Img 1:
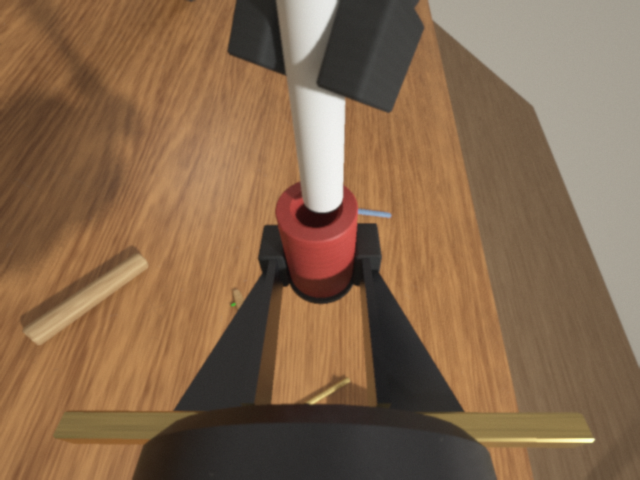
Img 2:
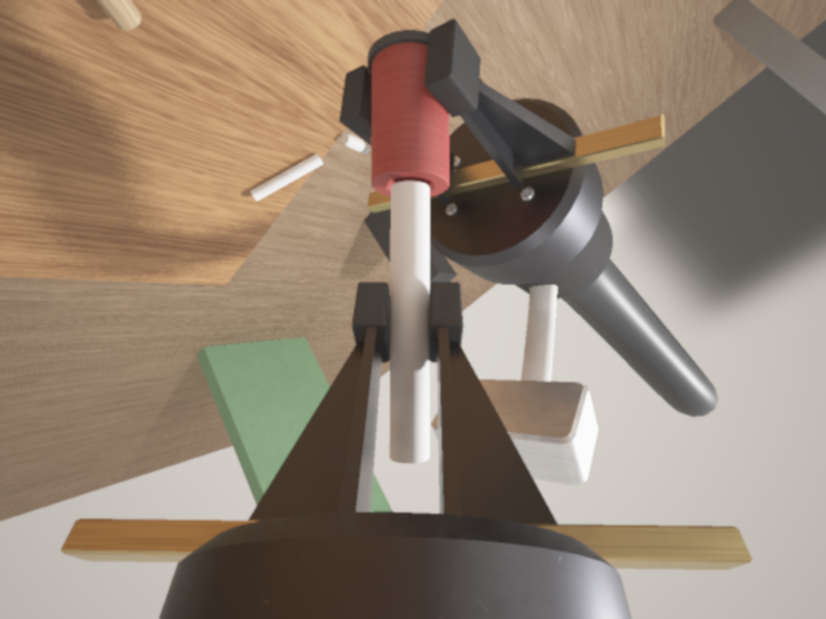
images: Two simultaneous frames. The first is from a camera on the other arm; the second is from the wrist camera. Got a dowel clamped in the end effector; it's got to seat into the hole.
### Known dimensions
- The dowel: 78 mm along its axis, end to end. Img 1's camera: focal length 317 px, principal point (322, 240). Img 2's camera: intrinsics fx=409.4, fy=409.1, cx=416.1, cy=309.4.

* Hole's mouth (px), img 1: (316, 207)
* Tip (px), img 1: (322, 196)
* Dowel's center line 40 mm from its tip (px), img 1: (314, 46)
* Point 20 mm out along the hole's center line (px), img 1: (312, 151)
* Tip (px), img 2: (409, 188)
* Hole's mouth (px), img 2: (410, 186)
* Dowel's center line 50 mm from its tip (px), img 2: (409, 358)
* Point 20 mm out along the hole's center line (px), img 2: (409, 251)
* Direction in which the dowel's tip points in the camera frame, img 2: [0.00, -1.00, 0.06]
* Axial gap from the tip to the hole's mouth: 0.0017 m
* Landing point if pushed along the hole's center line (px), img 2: (410, 182)
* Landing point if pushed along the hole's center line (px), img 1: (322, 200)
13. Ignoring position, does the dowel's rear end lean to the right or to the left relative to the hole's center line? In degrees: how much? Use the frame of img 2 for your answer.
0 deg
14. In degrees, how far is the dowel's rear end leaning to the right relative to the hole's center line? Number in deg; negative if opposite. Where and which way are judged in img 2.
0
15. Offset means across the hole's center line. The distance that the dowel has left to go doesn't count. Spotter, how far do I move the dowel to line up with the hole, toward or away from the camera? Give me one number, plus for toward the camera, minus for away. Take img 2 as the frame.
-3.0 mm
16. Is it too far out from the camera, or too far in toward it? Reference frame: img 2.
Too far in toward the camera, 3.0 mm.
